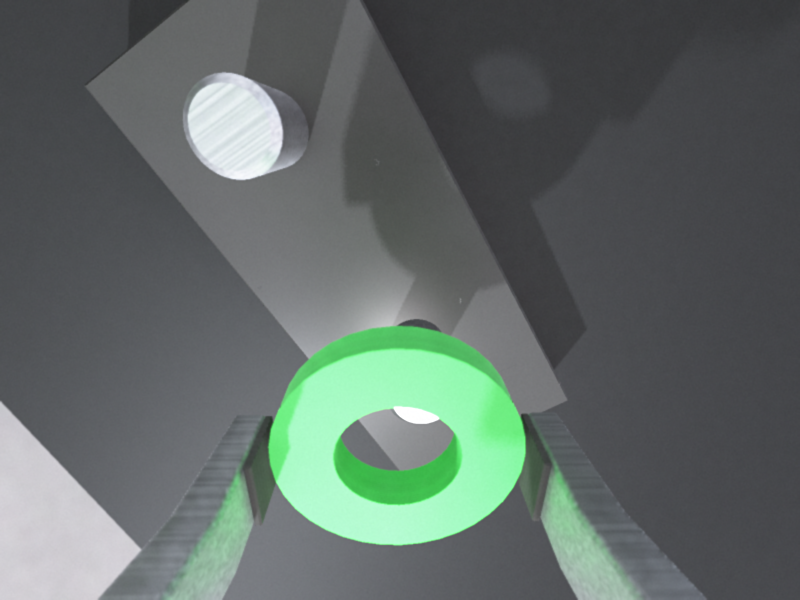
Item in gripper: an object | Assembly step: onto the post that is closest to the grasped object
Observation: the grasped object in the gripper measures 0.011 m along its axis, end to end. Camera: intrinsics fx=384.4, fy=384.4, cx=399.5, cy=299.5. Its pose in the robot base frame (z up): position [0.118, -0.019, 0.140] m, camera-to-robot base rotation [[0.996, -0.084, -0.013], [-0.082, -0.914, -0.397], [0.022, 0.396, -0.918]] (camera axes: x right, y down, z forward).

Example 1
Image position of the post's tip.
(422, 399)
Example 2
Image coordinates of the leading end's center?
(397, 427)
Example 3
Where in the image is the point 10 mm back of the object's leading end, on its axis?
(397, 456)
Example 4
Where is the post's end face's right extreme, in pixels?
(451, 397)
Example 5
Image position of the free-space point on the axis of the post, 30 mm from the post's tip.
(432, 490)
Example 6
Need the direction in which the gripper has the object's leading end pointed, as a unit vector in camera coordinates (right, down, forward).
[-0.02, -0.40, 0.92]
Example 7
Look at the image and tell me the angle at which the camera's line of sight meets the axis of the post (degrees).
38°
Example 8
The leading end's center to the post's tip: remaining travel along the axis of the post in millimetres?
8.9 mm
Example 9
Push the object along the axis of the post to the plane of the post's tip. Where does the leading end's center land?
(396, 405)
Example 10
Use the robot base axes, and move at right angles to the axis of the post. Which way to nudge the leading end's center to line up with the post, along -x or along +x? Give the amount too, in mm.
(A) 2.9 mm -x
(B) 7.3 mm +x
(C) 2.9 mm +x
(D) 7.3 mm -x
B
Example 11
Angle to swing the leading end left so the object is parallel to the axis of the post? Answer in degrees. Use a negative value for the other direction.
0
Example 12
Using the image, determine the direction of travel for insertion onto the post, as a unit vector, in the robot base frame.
[0.00, 0.00, -1.00]
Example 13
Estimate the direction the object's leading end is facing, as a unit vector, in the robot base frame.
[0.00, 0.00, -1.00]
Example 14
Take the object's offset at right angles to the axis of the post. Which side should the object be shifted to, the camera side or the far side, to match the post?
The camera side, 1.5 mm.
